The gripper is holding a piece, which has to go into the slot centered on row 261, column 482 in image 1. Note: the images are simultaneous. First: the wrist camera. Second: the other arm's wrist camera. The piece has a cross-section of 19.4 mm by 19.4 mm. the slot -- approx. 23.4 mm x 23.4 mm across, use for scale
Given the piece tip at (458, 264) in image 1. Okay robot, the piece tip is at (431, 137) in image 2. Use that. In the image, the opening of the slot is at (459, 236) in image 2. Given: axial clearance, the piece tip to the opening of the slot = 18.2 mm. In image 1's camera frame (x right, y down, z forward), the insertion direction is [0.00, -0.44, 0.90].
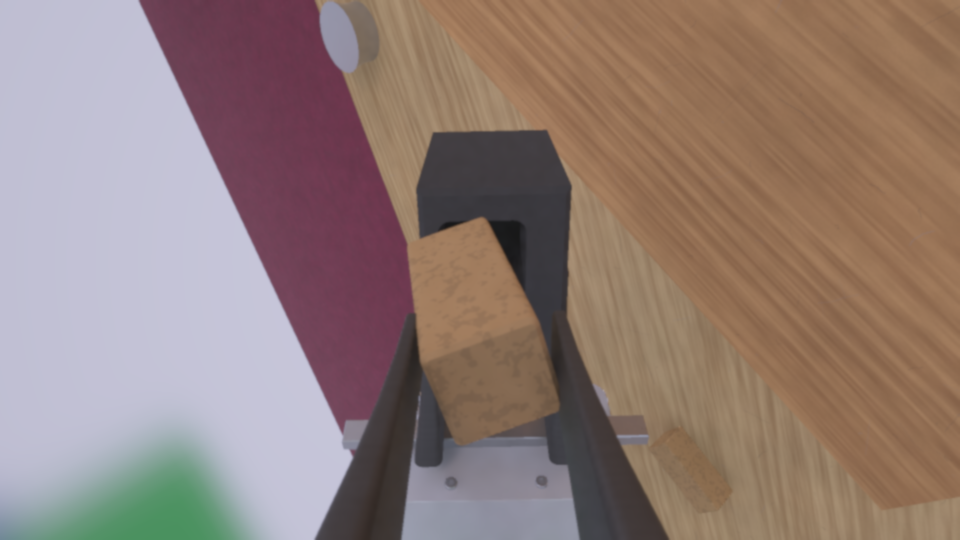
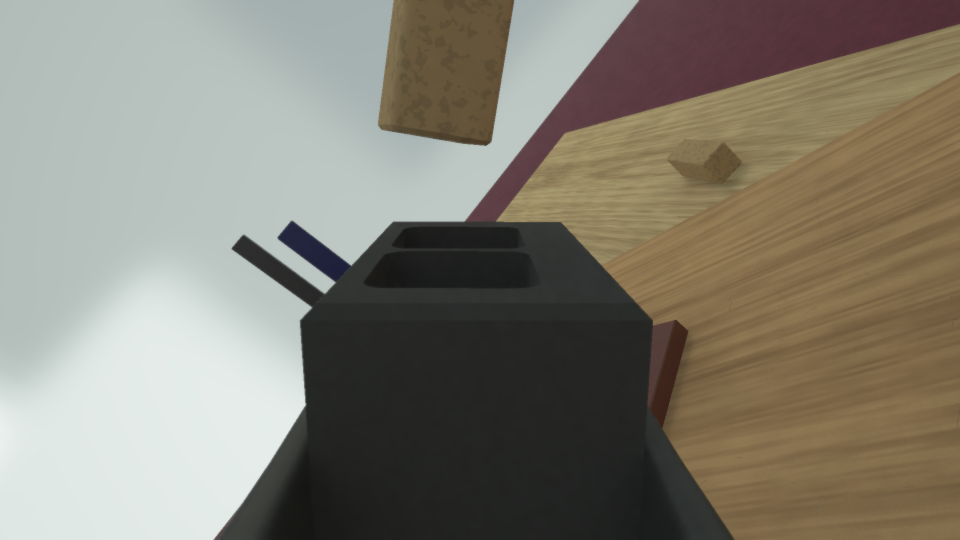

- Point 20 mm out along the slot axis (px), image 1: (483, 297)
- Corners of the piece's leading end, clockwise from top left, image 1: (409, 244), (482, 218), (504, 283), (435, 308)
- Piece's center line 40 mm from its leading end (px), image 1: (486, 356)
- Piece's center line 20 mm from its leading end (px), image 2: (446, 31)
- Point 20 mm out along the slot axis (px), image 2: (459, 127)
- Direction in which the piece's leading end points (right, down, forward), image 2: [-0.16, 0.97, 0.17]
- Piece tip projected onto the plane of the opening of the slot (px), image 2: (432, 229)
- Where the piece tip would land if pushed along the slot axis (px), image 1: (460, 234)
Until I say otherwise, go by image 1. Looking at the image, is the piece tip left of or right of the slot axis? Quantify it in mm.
Left, 6.1 mm
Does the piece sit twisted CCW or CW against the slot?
It sits twisted 16° CCW.
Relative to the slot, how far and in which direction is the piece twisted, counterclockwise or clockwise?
It's twisted 16° counterclockwise.
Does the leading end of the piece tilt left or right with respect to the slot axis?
Left
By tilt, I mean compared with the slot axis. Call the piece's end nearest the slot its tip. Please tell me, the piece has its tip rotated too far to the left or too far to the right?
Too far to the left.
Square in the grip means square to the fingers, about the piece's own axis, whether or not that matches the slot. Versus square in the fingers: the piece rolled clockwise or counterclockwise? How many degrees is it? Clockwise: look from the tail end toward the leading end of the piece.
Counterclockwise, 16°
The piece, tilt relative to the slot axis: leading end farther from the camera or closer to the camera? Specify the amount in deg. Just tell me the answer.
Farther, 3°
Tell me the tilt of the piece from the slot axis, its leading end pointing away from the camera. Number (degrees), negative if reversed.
3
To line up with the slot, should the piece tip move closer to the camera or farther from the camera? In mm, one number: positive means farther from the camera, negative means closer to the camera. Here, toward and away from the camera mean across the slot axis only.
7.7
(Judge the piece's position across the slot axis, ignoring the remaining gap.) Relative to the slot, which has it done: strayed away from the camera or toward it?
toward
